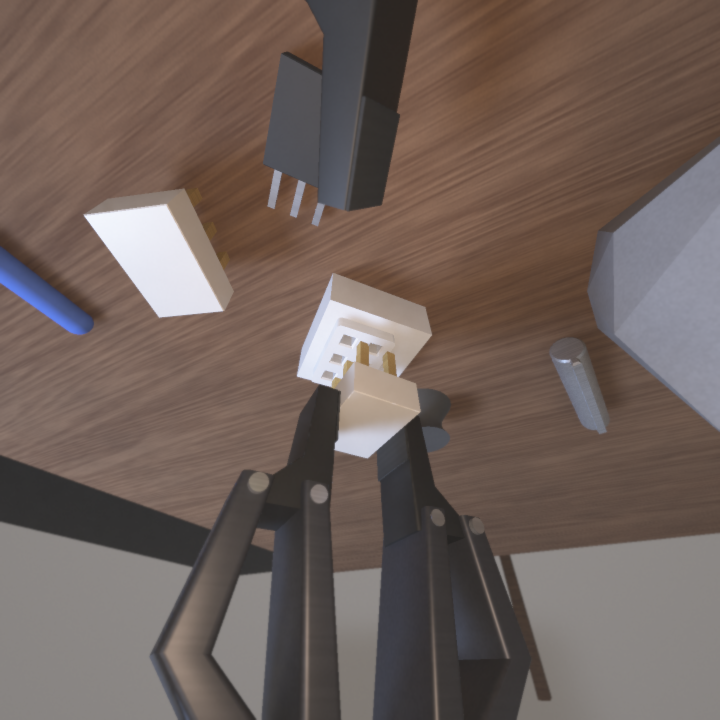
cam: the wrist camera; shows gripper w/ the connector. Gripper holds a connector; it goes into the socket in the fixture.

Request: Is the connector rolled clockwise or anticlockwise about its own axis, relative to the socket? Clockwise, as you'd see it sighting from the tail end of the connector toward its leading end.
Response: clockwise
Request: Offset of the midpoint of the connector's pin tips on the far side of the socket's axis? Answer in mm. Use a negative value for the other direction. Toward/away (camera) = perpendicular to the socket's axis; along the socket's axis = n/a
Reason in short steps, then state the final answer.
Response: Leading end at (361, 368), socket at (350, 363)
Gap along the axis ≈ 6.2 mm
Pushed straight in, it lands at (361, 357)
Its miss has a component of 5.8 px nearer to the camera
Scale that way ≈ 1.55 px/mm
Offset = 5.8 / 1.55 = 3.7 mm
=> -3.7
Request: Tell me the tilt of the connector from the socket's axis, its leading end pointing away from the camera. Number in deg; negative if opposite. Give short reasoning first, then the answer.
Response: If it were straight, the connector would be seen about 48° from end-on
It's seen about 47° from end-on
Its tail end leans 48 - 47 = 1° nearer to the camera, so its leading end points further from the camera
=> 1
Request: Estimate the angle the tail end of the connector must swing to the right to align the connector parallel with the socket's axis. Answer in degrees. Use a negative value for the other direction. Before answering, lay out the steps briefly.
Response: Leading end at (361, 368)
20 mm back along its center line: (361, 406)
If it were straight, that would be at (362, 407)
The difference has a component of 0.4 px to the left
At about 2.62 px/mm, that's 0.4 / 2.62 = 0.2 mm
Its tail end leans asin(0.2 / 20) = 1° that way, so its leading end points to the right
=> 1
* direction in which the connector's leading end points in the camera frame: [0.00, -0.71, 0.70]
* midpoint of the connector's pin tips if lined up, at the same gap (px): (350, 374)
